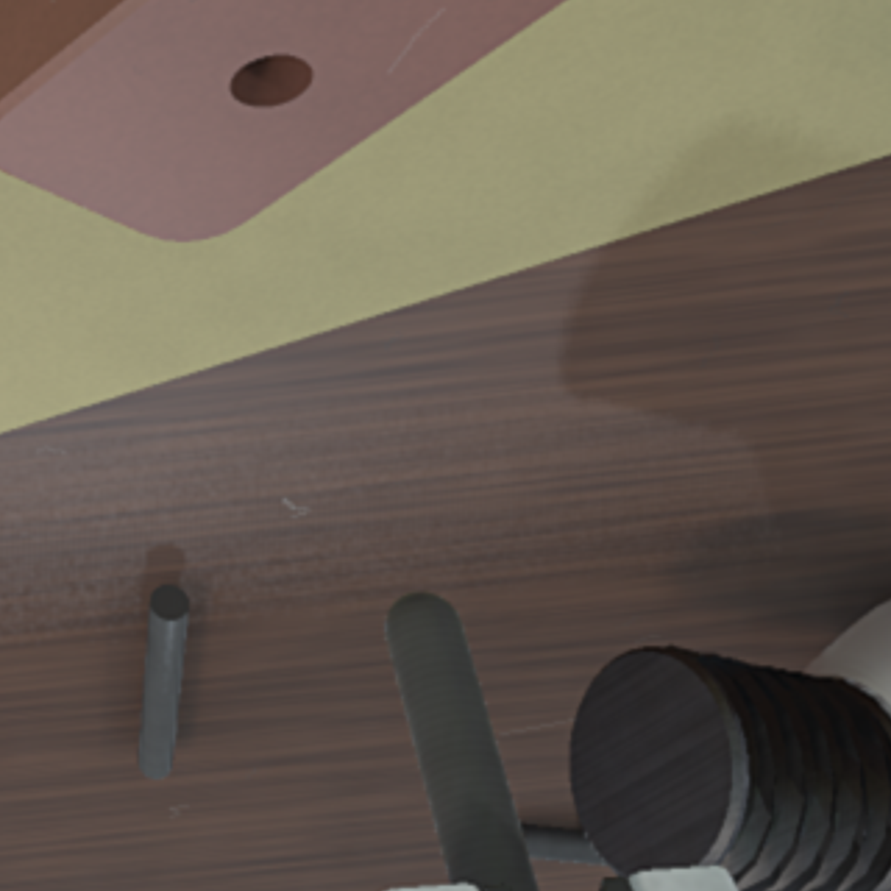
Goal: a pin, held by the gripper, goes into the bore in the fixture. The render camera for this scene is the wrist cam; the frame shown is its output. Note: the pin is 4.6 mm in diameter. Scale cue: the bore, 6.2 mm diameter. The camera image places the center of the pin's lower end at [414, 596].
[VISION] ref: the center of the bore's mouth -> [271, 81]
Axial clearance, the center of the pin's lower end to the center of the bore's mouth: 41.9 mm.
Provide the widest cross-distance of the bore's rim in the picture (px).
85

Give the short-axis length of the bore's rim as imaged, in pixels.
51

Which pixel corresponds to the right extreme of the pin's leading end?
[431, 592]

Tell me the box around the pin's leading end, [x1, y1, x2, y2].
[397, 587, 431, 604]

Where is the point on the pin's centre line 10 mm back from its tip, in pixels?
[457, 753]

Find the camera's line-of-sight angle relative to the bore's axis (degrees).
52

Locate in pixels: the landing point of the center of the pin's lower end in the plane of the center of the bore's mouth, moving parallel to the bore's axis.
[275, 74]

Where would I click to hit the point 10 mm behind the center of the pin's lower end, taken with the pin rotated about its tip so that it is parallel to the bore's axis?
[456, 753]

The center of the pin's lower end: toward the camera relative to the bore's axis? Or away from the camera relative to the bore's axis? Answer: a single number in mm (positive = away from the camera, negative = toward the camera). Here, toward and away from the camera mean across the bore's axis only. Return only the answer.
-0.7

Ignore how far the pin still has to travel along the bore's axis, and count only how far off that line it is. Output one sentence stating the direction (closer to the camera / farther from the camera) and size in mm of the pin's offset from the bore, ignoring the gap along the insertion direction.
The pin is 0.7 mm closer to the camera.

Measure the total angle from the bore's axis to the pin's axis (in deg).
0
